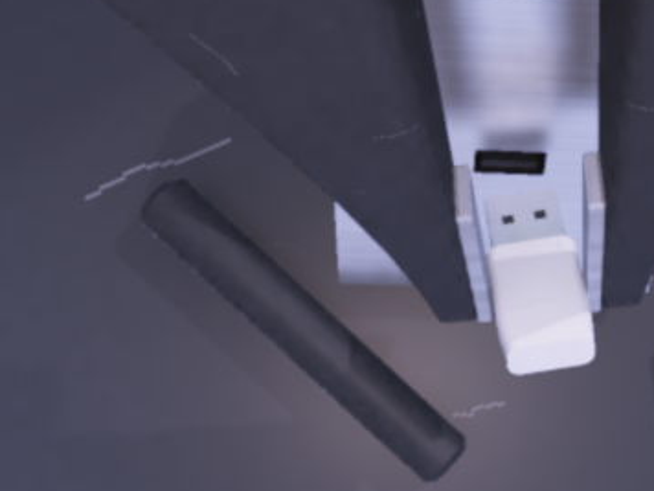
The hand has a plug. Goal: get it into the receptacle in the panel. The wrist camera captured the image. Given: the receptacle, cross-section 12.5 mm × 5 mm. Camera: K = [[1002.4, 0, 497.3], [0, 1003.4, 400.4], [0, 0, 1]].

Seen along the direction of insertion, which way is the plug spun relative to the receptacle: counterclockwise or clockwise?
It's spun counterclockwise.

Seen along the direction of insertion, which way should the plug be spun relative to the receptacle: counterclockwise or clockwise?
It should be spun clockwise.

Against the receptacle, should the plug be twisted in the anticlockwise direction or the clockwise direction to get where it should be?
clockwise

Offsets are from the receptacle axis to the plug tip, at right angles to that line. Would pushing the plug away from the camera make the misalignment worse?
Yes

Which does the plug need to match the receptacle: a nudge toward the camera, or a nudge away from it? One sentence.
It needs a nudge toward the camera.

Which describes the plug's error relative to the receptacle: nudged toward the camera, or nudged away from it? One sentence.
It's nudged away from the camera.

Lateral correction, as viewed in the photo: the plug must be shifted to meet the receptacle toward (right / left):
Left

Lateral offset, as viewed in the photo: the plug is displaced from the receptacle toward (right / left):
Right

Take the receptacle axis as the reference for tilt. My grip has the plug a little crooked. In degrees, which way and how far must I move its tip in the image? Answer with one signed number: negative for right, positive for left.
-4.9°

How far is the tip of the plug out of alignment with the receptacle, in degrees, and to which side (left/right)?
4.9 degrees, left

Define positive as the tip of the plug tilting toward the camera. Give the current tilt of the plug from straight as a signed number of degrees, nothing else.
7.2

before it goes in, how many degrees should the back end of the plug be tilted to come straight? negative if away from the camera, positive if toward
+7.2°

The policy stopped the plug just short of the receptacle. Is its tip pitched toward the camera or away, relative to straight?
Its tip is pitched toward the camera.
